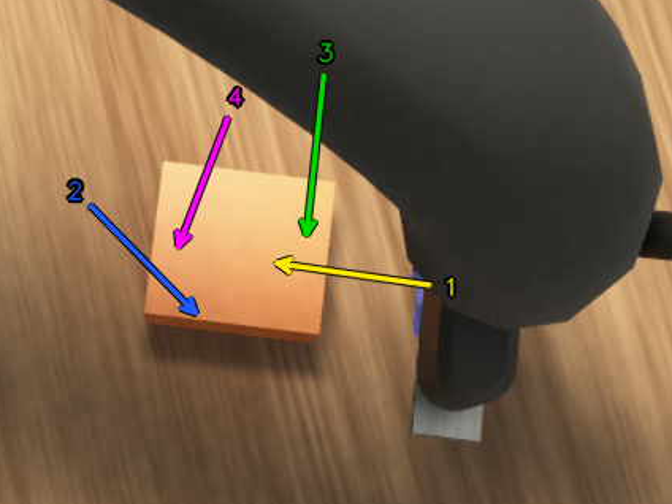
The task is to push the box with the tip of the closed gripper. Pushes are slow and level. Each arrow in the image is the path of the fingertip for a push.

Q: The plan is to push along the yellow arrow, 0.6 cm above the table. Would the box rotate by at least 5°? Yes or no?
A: No
